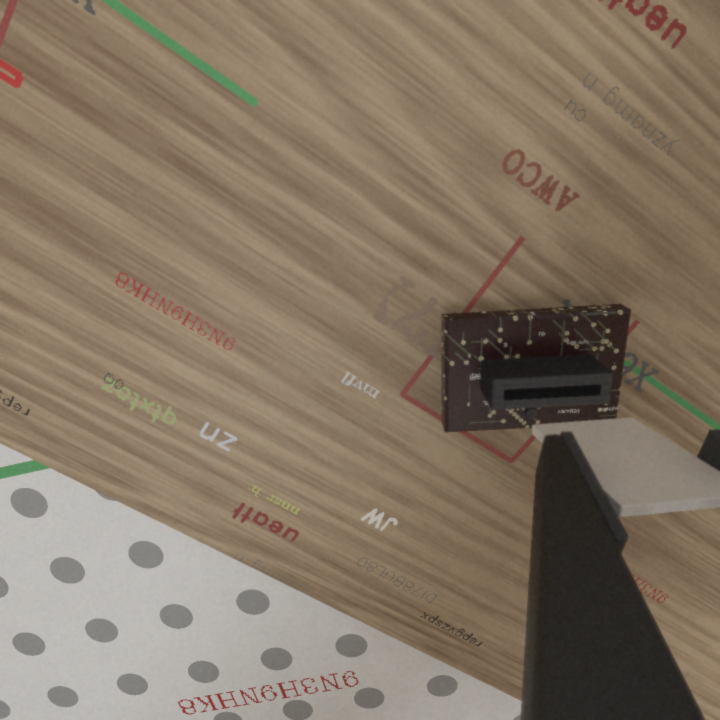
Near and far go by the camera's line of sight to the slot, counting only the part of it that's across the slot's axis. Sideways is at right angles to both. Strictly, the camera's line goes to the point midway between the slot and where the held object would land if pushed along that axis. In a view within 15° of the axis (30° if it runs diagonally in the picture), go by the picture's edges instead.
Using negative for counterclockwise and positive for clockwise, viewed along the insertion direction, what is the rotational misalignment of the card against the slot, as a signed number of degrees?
+3°
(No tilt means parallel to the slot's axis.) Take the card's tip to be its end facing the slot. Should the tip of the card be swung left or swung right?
It should be swung right.
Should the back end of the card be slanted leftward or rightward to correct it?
It should be slanted leftward.
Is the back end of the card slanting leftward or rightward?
It slants rightward.
